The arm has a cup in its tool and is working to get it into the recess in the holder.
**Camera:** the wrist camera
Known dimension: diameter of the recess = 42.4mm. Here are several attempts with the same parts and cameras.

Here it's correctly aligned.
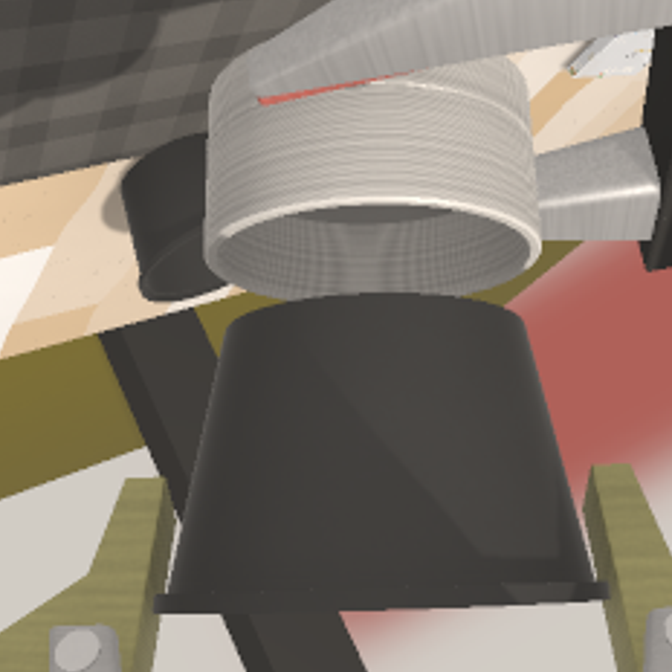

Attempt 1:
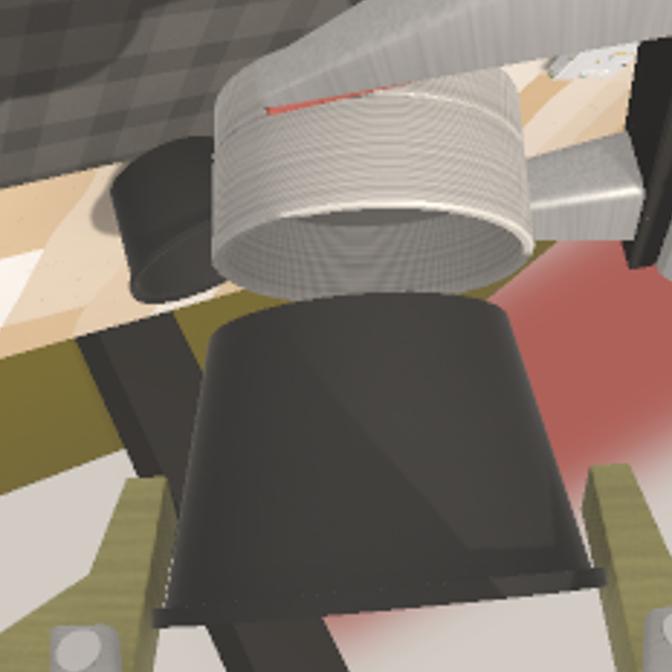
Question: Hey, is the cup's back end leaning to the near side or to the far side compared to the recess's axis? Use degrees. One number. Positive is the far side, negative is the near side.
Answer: 0
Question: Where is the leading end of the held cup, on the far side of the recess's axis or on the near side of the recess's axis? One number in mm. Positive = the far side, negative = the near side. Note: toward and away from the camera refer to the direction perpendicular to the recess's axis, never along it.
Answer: -6.1
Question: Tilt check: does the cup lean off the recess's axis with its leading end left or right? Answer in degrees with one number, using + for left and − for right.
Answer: +2
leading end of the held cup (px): (359, 335)

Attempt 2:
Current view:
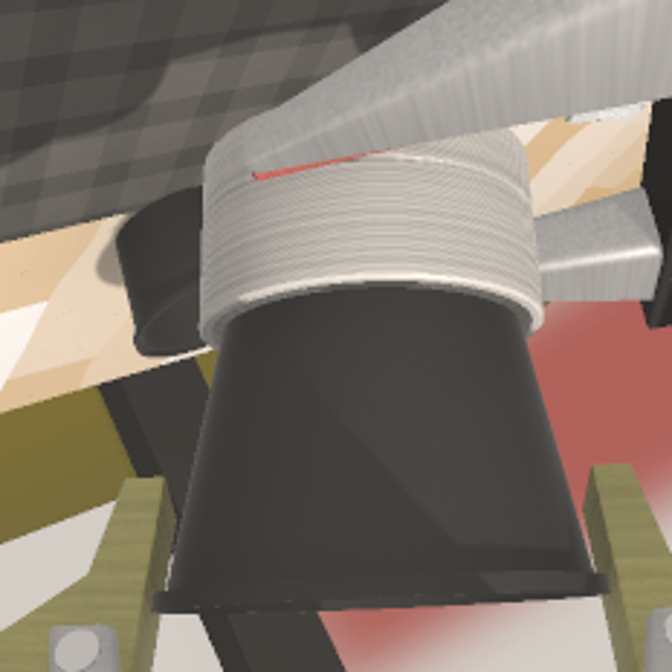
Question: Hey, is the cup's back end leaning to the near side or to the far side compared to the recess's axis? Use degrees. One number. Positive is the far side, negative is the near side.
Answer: 0
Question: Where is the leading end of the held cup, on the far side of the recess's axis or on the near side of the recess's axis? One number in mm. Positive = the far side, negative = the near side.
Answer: 0.0
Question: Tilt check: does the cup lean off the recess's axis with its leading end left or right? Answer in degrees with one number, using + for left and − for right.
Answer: 0
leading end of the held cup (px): (372, 335)

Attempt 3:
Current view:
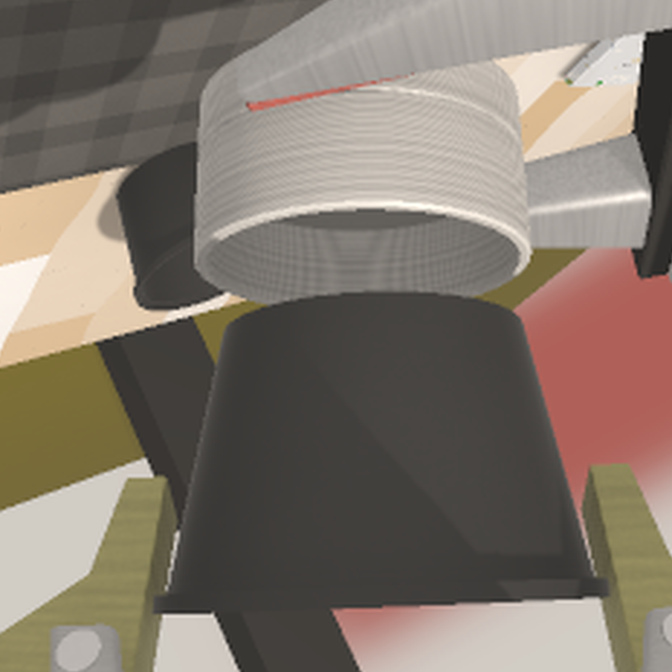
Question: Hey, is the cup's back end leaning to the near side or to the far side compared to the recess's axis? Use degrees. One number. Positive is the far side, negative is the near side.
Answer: 0
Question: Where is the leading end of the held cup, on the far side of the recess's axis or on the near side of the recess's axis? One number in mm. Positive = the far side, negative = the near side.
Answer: -0.1
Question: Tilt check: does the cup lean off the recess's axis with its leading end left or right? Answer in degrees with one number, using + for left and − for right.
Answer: 0
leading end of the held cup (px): (373, 334)

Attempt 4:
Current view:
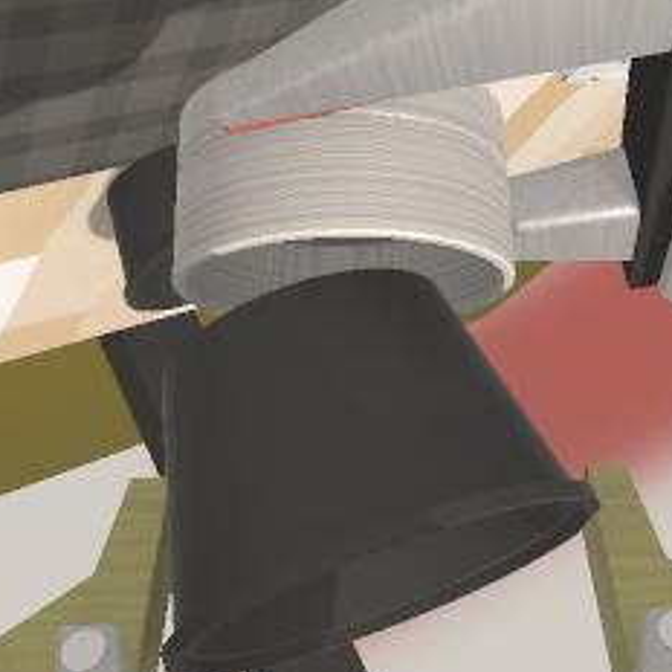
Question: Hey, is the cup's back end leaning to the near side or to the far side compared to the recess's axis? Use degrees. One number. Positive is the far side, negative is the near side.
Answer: -11
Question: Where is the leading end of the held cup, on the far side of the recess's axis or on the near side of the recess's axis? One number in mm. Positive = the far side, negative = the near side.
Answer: +3.9
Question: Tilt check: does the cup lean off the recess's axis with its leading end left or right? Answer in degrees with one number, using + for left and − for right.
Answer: +18
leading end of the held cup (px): (306, 348)

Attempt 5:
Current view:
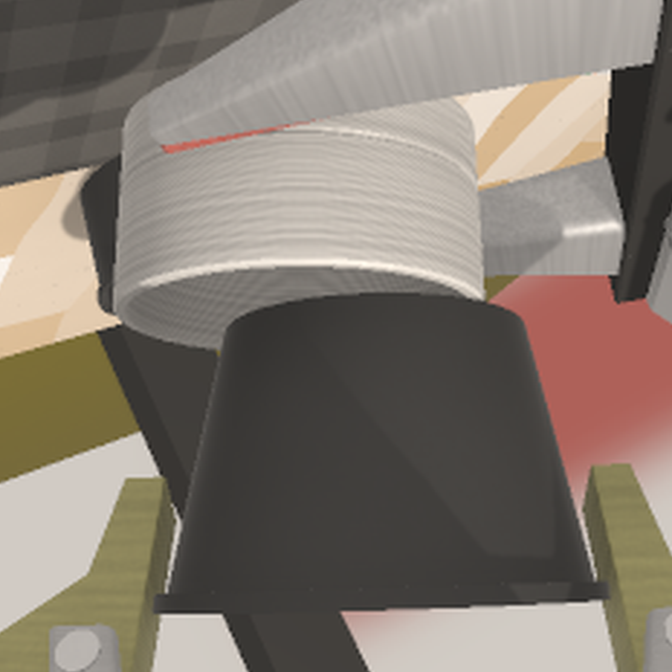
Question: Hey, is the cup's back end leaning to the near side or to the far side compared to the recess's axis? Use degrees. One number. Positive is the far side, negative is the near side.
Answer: -1
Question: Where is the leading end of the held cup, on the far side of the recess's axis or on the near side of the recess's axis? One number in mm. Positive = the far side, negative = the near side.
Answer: +8.5
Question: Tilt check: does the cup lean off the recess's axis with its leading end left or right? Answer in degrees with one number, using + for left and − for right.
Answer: 0
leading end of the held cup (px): (375, 334)

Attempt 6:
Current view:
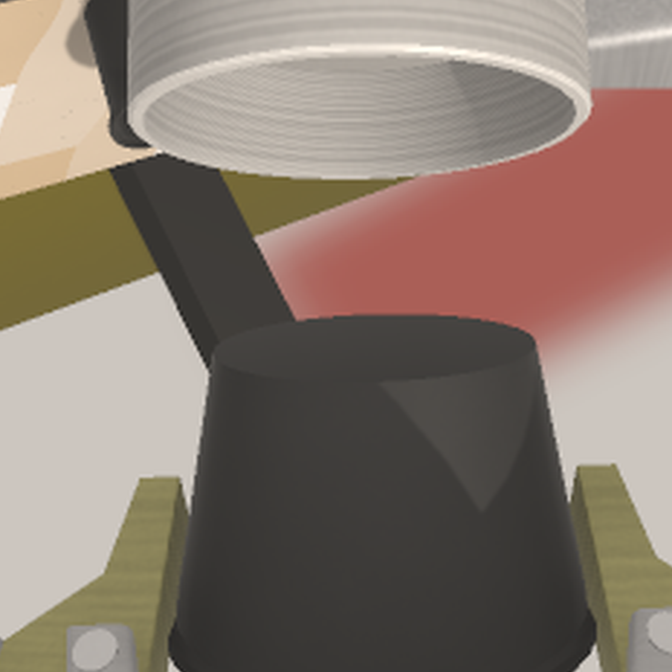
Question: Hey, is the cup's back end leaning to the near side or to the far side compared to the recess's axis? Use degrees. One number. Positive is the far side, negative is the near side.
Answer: +15
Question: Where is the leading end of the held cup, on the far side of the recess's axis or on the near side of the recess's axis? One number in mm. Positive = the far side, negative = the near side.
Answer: +26.1
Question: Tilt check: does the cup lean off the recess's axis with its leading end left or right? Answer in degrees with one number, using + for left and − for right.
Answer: 0
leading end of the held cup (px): (374, 342)

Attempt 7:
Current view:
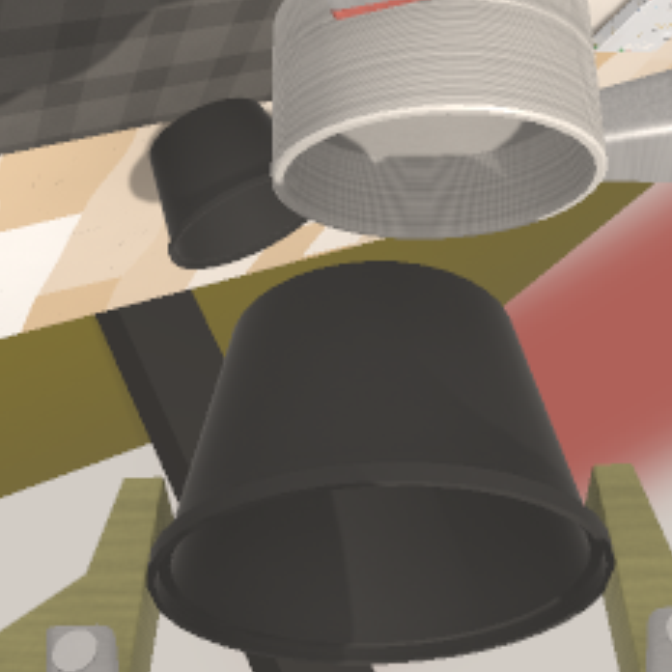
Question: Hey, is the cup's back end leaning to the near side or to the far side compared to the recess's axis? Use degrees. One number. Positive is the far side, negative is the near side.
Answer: -21
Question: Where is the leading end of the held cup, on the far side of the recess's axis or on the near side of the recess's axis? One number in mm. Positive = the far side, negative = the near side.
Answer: +10.1
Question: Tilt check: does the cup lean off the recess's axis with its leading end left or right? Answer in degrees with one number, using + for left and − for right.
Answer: +1
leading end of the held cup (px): (373, 350)
